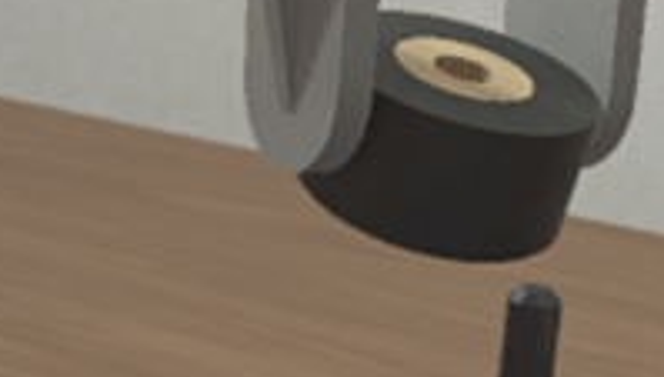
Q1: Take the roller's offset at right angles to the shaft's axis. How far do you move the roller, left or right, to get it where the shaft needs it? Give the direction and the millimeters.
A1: 15.3 mm right

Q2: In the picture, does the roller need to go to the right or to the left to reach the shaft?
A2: It needs to go to the right.

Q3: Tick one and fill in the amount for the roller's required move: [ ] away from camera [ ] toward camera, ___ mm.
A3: Toward camera, 15.5 mm

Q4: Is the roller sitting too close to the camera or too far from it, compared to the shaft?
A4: Too far

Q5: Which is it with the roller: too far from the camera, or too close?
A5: Too far from the camera, 15.5 mm.

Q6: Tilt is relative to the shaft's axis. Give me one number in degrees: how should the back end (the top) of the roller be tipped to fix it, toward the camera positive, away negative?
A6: -14°

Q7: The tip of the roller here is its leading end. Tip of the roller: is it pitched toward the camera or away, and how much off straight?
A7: Away, 14°

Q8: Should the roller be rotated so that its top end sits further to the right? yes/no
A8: no

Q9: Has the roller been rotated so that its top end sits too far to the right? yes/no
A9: yes
